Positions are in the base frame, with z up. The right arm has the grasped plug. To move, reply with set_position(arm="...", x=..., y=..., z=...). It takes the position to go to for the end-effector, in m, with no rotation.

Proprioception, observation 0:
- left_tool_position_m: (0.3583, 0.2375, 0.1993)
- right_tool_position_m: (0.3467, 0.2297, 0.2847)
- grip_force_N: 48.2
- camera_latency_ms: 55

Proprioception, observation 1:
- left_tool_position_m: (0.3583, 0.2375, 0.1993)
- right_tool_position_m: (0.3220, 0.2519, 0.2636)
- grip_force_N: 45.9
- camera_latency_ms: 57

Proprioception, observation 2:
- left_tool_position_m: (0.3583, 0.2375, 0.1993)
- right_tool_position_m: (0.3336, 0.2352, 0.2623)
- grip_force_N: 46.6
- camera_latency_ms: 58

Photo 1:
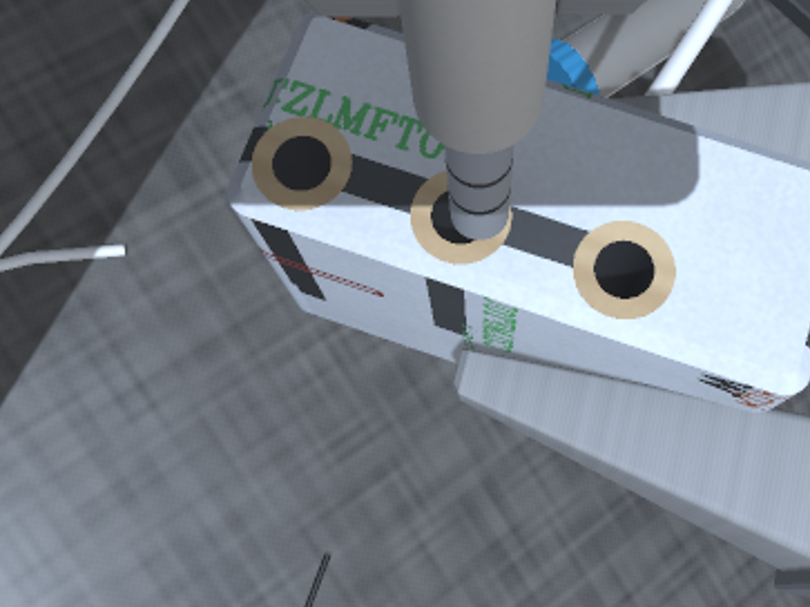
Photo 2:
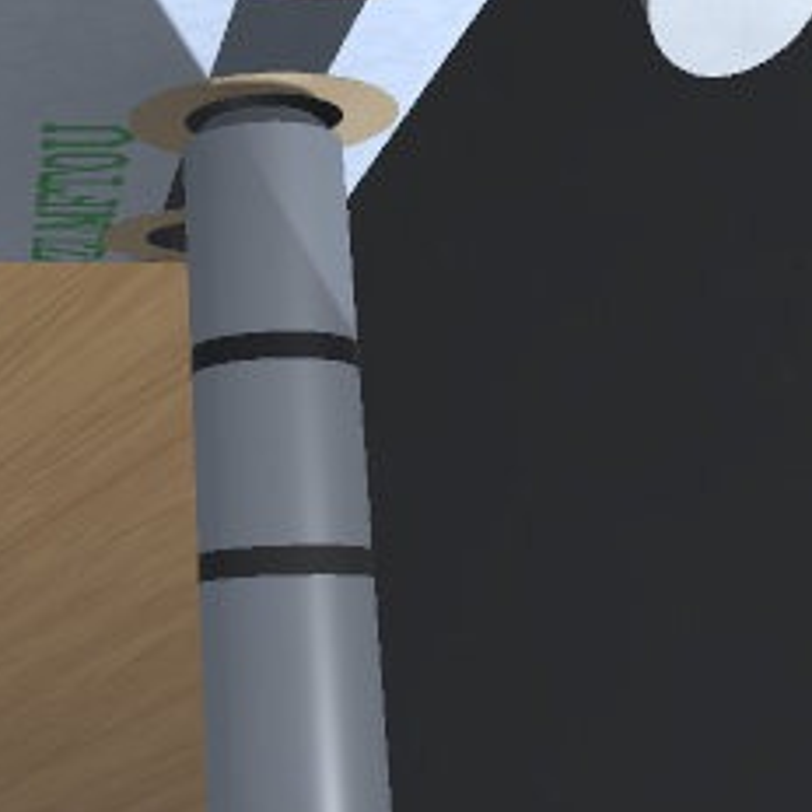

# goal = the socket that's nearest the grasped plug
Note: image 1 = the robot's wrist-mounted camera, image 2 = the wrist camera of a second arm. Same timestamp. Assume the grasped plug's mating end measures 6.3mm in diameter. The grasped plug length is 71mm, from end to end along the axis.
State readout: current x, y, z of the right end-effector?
(0.3336, 0.2352, 0.2623)

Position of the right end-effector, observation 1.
(0.3220, 0.2519, 0.2636)

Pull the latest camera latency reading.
58 ms
